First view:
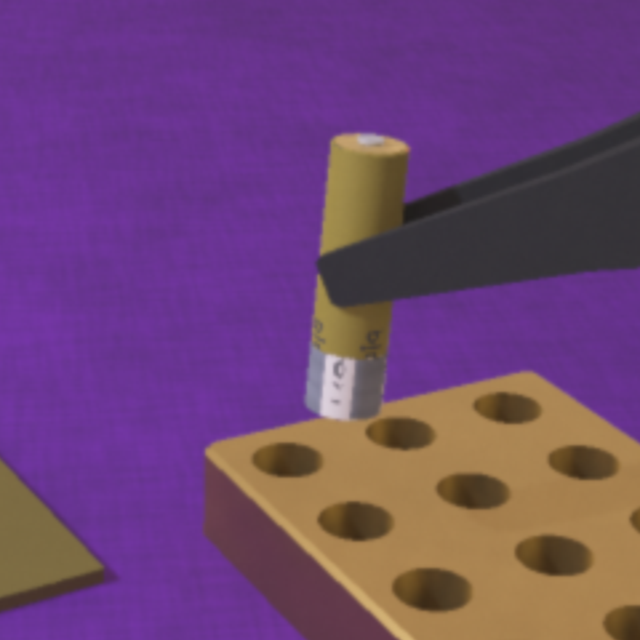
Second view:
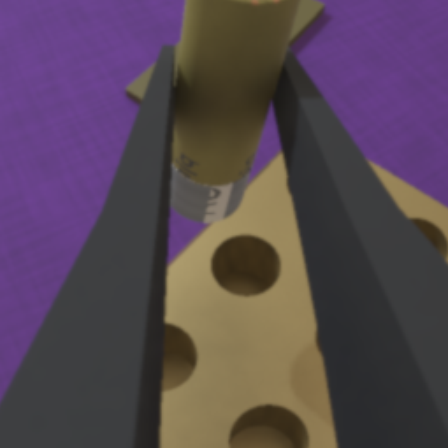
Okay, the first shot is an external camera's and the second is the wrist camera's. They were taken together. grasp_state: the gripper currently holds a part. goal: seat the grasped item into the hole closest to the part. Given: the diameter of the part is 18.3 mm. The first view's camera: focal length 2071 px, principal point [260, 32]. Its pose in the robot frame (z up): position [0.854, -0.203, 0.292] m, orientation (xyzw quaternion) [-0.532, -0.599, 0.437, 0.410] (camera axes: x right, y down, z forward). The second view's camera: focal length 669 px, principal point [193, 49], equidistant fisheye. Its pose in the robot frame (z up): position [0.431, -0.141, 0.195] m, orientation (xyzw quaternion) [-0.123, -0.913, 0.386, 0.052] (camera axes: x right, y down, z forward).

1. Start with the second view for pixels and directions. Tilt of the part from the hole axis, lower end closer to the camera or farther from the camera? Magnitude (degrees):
1.3° farther
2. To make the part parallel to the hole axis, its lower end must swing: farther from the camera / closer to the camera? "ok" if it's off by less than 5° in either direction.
ok
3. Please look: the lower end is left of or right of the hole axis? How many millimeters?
12 mm left
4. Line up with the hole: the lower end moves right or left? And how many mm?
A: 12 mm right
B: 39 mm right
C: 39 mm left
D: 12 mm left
A
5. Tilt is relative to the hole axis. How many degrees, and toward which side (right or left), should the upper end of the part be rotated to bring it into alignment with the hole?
5.8° to the left
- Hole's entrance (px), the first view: [356, 521]
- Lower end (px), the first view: [343, 406]
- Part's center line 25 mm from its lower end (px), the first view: [353, 307]
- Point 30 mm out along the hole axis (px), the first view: [361, 411]
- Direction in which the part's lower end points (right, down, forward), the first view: [-0.09, 0.98, 0.20]
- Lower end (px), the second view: [203, 188]
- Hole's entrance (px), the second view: [246, 264]
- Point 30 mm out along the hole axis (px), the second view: [254, 206]
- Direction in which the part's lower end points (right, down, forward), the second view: [-0.10, 0.69, 0.72]
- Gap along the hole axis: 37 mm
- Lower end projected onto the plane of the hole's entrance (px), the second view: [202, 262]
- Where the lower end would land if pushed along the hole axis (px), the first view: [337, 543]
